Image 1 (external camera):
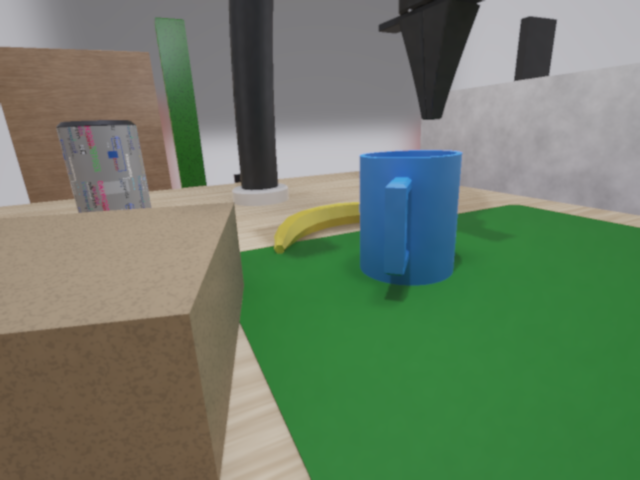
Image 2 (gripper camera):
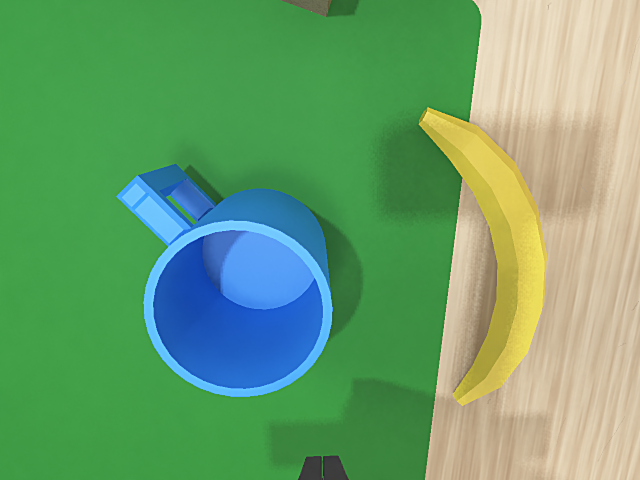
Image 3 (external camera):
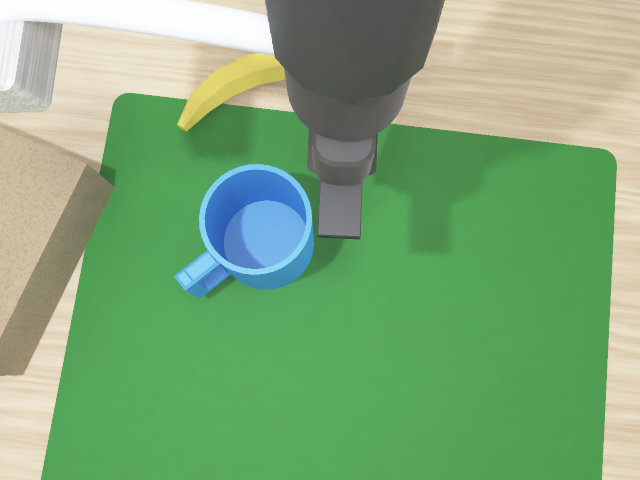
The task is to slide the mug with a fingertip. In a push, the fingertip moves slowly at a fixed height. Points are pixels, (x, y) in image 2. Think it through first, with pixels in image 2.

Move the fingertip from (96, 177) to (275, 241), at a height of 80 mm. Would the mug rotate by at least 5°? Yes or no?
Center of mass: (244, 263)
Looking along the push, its line passes 26 mm left of the center of mass.
Pushing on the left turns it clockwise.
Answer: Yes
